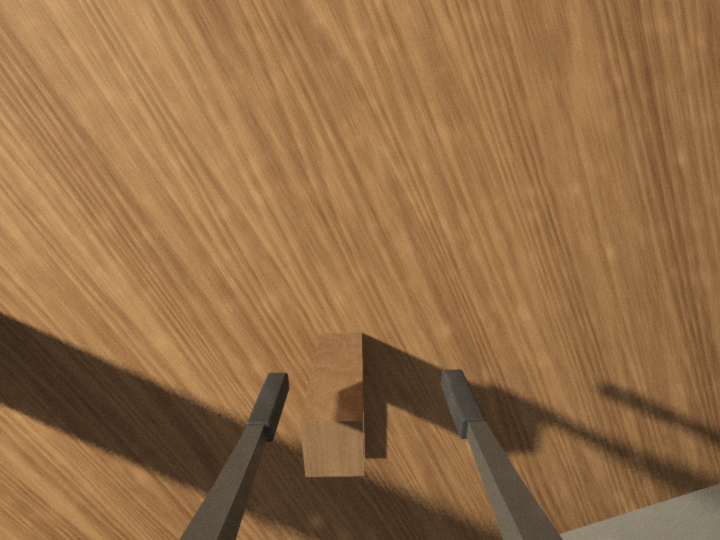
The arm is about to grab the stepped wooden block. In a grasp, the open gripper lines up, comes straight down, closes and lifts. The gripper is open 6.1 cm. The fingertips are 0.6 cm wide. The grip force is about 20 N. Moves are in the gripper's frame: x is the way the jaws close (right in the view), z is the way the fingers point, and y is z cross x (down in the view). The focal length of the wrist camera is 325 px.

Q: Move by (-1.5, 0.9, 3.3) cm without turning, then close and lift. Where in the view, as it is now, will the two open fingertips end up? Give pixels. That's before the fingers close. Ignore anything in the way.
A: (273, 355) and (394, 352)

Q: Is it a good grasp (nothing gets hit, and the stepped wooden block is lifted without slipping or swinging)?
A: No.
